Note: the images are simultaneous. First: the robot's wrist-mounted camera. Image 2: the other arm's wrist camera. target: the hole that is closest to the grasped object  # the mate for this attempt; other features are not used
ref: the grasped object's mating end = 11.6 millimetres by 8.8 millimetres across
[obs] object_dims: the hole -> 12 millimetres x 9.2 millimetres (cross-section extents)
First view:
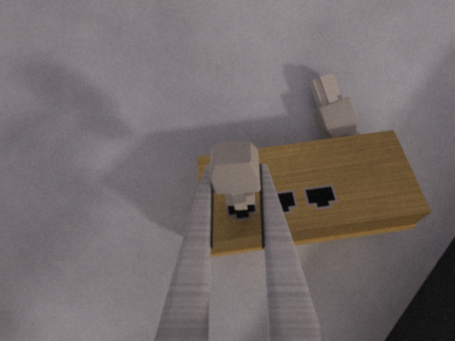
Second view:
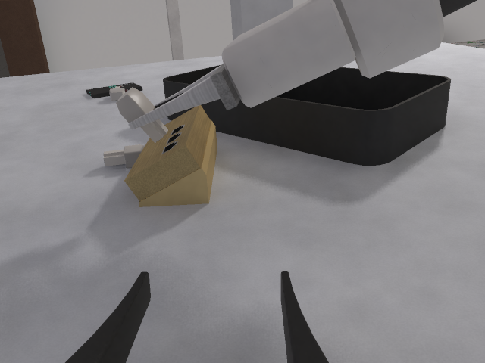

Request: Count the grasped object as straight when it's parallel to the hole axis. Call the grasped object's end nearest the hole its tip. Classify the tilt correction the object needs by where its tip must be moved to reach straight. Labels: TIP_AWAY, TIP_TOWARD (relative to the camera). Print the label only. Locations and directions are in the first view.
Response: TIP_AWAY
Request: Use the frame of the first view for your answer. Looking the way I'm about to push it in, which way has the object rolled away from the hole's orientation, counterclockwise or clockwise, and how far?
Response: Clockwise, 7.3°.
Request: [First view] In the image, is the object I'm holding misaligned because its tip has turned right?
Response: Yes
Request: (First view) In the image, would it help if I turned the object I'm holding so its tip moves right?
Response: No
